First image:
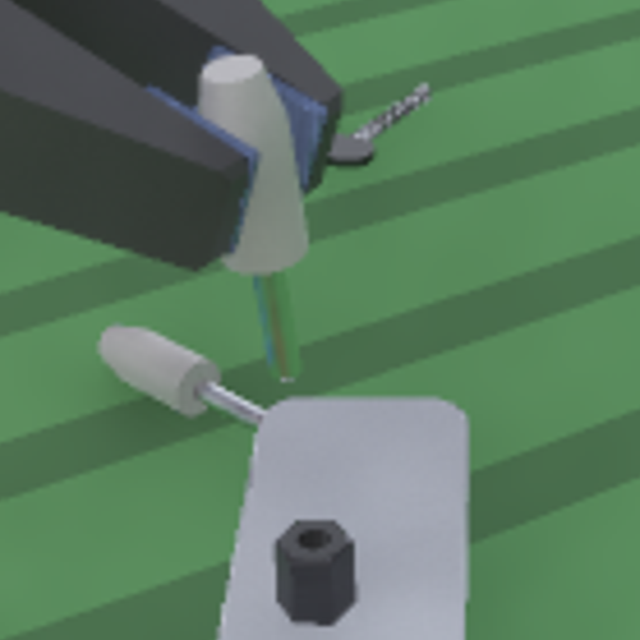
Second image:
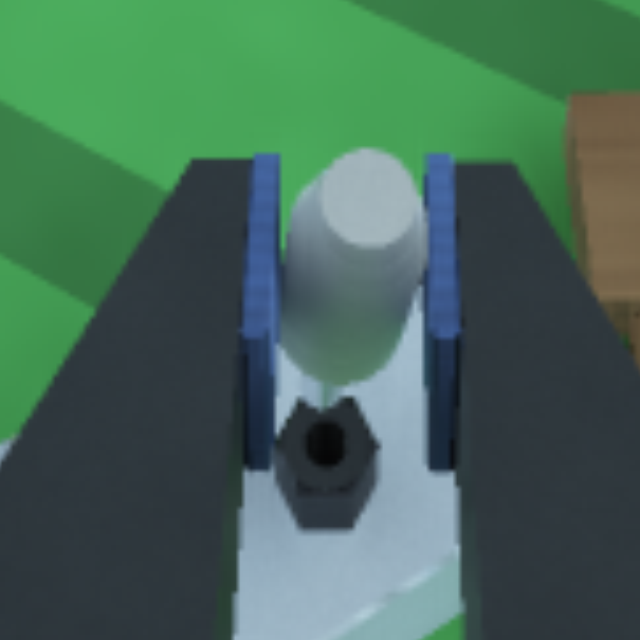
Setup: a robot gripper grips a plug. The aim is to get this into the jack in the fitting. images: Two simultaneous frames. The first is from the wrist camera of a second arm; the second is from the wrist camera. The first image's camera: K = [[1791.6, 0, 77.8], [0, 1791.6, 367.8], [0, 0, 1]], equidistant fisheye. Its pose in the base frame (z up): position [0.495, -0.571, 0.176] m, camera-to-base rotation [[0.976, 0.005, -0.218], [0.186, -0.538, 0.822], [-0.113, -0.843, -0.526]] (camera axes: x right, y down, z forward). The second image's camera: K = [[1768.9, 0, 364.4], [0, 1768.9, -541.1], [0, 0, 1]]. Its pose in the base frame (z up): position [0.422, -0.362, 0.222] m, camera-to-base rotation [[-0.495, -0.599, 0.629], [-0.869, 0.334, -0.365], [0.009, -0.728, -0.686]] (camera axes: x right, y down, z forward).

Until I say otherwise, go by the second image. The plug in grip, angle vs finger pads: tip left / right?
Left

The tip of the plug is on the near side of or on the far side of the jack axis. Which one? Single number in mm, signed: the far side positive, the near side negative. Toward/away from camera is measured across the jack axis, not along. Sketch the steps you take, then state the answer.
The second image: tip at [321, 386], jack at [326, 443]
The first image: tip at [286, 374], jack at [313, 539]
Let g be the gap along the axis, d the offset away from the second image's camera, and s the offset to the right in the second image
s ≈ -0.3 mm
In the second image it looks 4.4 mm out along the axis: 0.3 g + 0.95 d = 4.4
In the first image it looks 20.3 mm out along the axis: 0.79 g - 0.34 d - 0.51 s = 20.3
Solving: g = 24.2 mm, d = -3.0 mm
Answer: -3.0

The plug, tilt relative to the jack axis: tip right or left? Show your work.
Tip at [321, 386]
30 mm back along its center line: [353, 258]
If it were straight, that would be at [317, 239]
The difference has a component of 35.0 px right
At about 13.3 px/mm, that's 35.0 / 13.3 = 2.6 mm
Its rear end leans asin(2.6 / 30) = 5° that way, so its tip points left
Answer: Left

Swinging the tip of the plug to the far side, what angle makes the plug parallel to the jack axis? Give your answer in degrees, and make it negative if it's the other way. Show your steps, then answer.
If it were straight, the plug would be seen about 19° from end-on
It's seen about 17° from end-on
Its rear end leans 19 - 17 = 2° to the near side, so its tip points to the far side
Answer: -2
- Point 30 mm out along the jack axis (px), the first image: [303, 341]
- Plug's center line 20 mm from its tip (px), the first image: [262, 235]
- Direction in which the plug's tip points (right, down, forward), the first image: [0.20, 0.81, 0.55]
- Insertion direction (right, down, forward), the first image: [0.11, 0.84, 0.53]
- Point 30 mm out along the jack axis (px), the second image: [323, 323]
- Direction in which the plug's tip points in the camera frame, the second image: [-0.10, 0.69, 0.71]
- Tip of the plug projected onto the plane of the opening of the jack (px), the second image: [323, 478]
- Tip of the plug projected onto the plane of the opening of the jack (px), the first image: [295, 531]
